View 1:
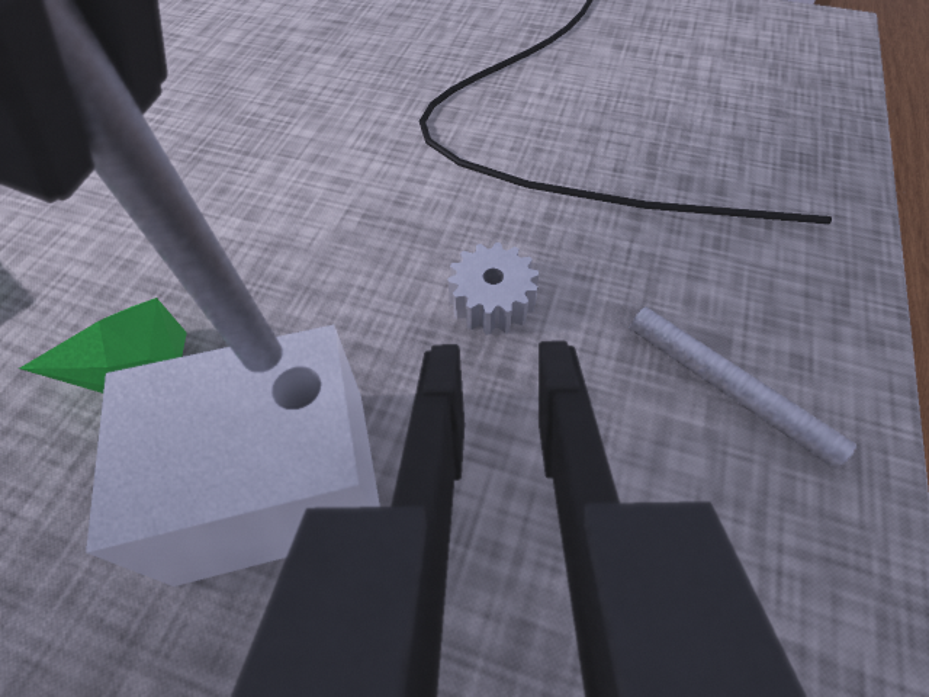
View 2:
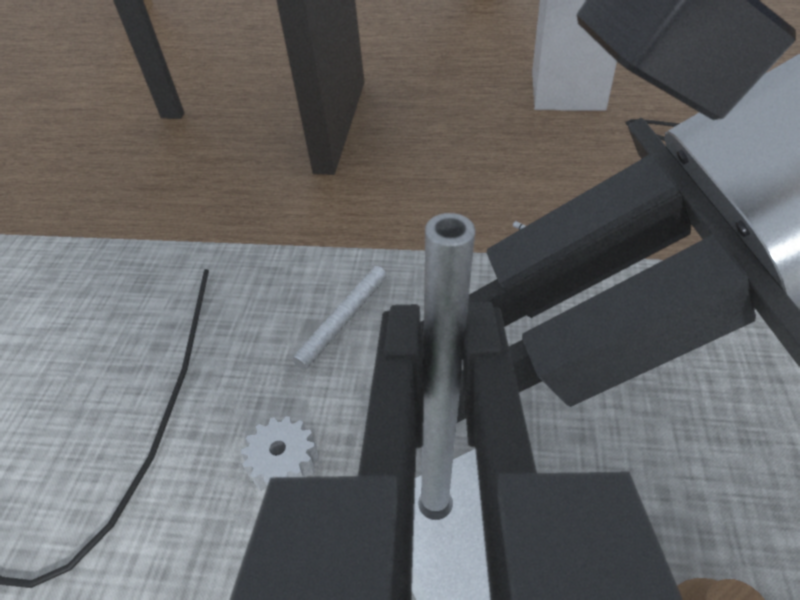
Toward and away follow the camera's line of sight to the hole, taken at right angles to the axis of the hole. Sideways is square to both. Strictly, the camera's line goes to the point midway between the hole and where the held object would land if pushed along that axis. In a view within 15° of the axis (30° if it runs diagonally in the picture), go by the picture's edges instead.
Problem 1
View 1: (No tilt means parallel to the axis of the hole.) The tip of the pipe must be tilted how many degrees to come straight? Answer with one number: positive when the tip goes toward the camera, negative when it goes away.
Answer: +2°
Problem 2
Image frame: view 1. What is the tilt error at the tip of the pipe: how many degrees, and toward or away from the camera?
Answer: 2° away from the camera
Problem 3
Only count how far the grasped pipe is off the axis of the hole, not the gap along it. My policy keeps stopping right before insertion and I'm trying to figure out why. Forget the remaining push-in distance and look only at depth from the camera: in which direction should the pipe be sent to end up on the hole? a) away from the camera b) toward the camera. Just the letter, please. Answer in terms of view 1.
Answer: b
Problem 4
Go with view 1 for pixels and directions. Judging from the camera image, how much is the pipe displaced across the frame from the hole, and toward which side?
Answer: 2.7 mm toward the left
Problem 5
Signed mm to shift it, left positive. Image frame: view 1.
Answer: -2.7 mm
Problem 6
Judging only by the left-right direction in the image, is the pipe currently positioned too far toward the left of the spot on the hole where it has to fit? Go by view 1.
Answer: Yes
